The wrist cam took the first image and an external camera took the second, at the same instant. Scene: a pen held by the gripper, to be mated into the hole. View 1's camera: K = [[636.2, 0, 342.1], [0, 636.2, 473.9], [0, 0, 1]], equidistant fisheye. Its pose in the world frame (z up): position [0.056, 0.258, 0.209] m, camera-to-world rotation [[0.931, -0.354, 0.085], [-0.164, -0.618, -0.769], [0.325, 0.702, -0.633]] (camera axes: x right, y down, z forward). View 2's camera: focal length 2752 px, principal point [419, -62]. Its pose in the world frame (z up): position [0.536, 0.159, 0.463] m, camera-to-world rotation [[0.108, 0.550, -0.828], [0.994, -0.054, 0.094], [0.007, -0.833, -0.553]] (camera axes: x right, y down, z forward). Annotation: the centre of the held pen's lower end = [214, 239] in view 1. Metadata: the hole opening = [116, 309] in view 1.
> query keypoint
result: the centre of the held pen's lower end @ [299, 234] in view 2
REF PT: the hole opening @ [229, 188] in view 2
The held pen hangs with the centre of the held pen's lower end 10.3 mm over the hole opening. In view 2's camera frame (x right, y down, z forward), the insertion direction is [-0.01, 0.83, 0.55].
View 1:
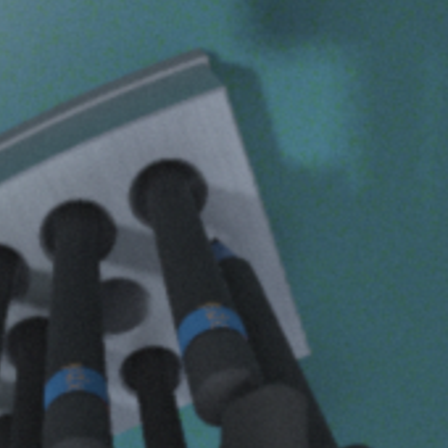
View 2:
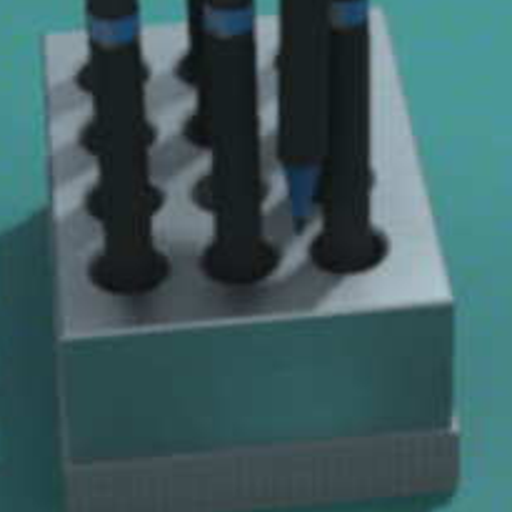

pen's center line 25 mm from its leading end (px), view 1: [232, 284]
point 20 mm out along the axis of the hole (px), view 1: [121, 350]
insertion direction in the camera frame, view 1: [-0.32, -0.70, 0.63]
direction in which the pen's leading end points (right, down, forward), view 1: [-0.31, -0.68, 0.66]
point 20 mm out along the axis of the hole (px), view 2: [226, 119]
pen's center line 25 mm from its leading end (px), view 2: [301, 145]
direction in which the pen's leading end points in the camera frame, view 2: [-0.04, 0.84, 0.54]
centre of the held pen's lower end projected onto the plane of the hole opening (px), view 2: [300, 269]
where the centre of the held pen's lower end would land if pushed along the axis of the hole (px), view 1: [208, 222]
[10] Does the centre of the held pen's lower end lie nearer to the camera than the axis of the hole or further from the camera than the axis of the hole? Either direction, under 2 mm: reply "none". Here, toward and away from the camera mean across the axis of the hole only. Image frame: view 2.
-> nearer
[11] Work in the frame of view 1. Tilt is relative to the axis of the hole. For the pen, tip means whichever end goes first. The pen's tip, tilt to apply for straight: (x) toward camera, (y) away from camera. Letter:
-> x
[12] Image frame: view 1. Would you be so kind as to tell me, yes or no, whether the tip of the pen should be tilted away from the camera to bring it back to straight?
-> No
